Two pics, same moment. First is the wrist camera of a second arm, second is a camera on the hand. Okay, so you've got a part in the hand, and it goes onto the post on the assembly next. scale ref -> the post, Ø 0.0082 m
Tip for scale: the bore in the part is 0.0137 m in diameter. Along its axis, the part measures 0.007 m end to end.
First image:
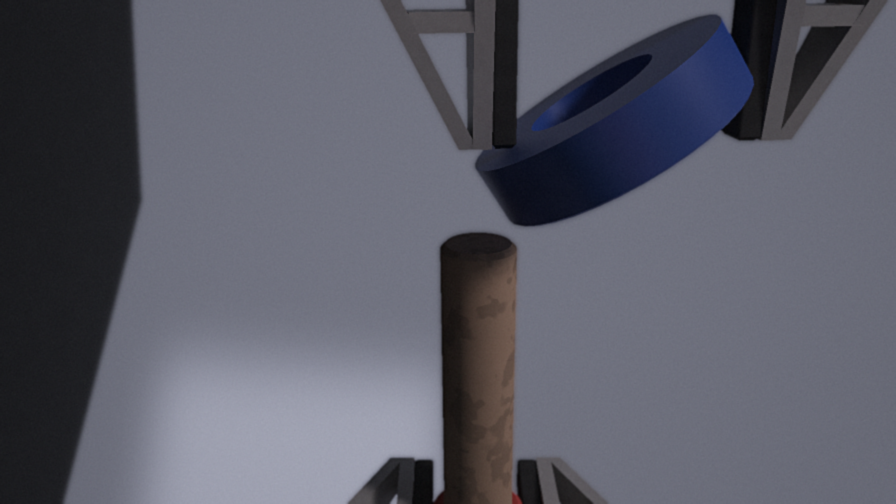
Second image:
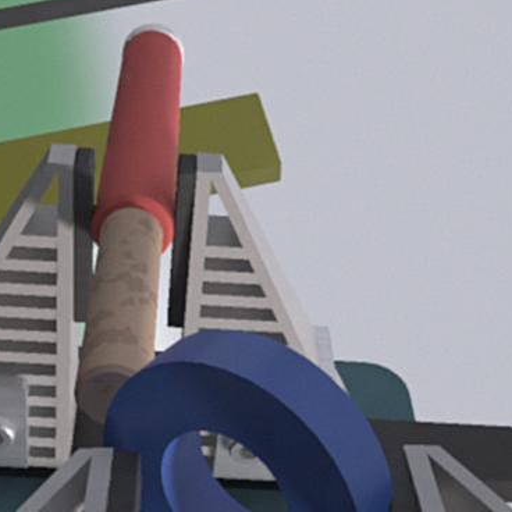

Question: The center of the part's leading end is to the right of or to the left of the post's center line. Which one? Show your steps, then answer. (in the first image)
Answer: Leading end at (623, 149), post at (478, 242)
Gap along the axis ≈ 9.3 mm
Pushed straight on, it lands at (617, 235)
Its miss has a component of 138.9 px right
Scale that way ≈ 9.54 px/mm
Offset = 138.9 / 9.54 = 14.6 mm
=> right

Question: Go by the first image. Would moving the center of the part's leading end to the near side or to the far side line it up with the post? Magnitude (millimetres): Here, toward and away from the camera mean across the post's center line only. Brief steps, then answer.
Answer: The first image: leading end at (623, 149), post at (478, 242)
The second image: leading end at (260, 458), post at (112, 398)
Let g be the gap along the axis, d the offset away from the first image's camera, and s the offset to the right in the first image
s ≈ 14.6 mm
In the first image it looks 9.6 mm out along the axis: 0.94 g + 0.33 d - 0.03 s = 9.6
In the second image it looks 4.0 mm out along the axis: 0.65 g - 0.76 d + 0.06 s = 4.0
Solving: g = 9.3 mm, d = 3.9 mm
=> 3.9 mm to the near side

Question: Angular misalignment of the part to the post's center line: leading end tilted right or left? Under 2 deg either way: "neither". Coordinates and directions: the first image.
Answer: right
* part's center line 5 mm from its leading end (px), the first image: (599, 108)
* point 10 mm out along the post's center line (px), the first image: (478, 148)
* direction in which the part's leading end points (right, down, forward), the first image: [0.55, 0.80, 0.25]
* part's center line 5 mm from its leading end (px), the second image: (233, 486)
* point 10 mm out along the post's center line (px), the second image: (104, 467)
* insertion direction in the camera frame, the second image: [0.02, -0.46, 0.89]
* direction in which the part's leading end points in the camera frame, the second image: [0.55, -0.31, 0.77]
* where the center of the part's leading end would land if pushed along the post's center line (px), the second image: (256, 394)

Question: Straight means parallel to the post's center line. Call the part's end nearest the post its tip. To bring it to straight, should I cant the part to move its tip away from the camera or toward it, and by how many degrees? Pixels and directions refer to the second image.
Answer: Tip toward the camera, 5°

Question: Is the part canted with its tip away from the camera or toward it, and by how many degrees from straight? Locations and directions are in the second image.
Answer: Tip away from the camera, 5°
